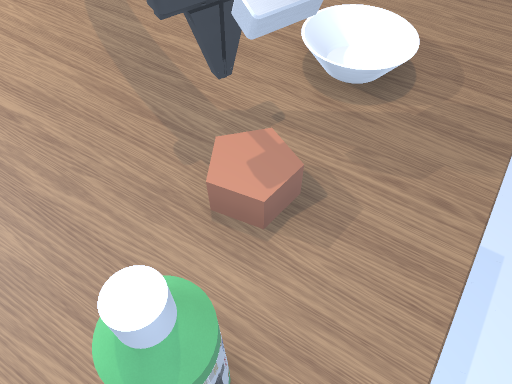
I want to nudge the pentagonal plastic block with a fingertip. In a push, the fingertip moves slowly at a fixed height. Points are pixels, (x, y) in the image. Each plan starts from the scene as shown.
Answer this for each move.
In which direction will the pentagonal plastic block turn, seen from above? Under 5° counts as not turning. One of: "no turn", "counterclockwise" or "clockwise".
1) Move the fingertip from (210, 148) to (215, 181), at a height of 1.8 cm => counterclockwise
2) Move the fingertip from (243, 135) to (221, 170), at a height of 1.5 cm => counterclockwise
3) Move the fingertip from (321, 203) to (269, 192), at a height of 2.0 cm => clockwise
